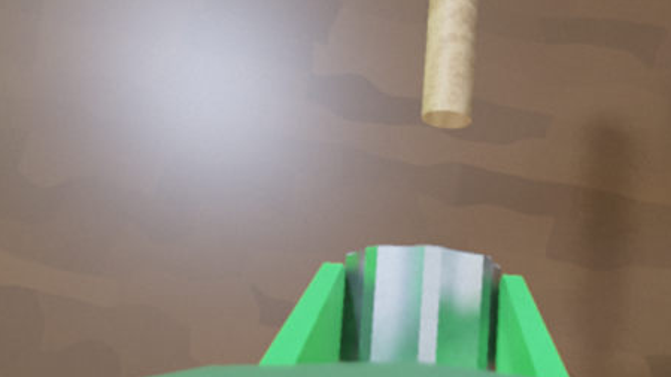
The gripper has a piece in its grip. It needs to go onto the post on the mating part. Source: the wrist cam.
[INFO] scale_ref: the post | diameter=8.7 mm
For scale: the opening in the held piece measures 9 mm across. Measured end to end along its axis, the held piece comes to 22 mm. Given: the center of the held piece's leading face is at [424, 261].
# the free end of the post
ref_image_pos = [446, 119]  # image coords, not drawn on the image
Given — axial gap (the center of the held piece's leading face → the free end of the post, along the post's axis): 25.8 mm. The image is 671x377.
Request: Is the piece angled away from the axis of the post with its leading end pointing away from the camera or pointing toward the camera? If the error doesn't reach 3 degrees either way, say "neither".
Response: neither

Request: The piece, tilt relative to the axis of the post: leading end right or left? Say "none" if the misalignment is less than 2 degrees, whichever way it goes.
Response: none
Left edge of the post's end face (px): [421, 117]
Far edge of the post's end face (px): [445, 128]
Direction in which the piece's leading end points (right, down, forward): [0.05, -0.99, 0.13]
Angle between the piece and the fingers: 64 degrees
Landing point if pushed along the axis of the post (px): [433, 118]
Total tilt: 0 degrees
